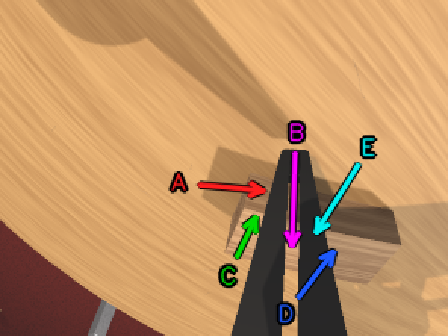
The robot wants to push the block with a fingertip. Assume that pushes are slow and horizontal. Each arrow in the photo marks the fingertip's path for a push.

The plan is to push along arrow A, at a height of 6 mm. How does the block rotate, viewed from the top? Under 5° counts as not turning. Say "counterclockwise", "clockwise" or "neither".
clockwise
